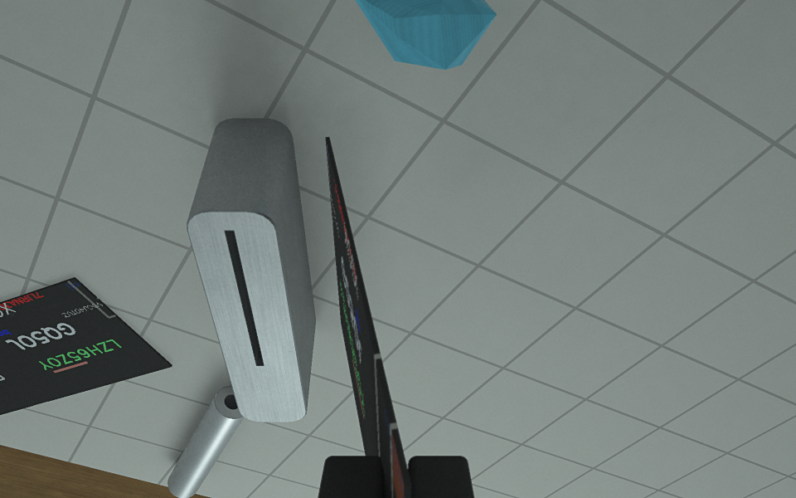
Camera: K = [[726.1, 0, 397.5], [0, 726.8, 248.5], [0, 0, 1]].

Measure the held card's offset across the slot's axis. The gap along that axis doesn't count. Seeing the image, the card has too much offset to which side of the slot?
The right
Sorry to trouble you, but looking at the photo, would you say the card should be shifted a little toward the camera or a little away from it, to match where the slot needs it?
away
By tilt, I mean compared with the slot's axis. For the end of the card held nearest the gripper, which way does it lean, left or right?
right
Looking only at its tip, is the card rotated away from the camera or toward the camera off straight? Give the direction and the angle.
Away from the camera, 9°
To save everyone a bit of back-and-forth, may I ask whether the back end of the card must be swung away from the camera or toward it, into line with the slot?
Away
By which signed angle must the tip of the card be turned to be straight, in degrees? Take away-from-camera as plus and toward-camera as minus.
-9°
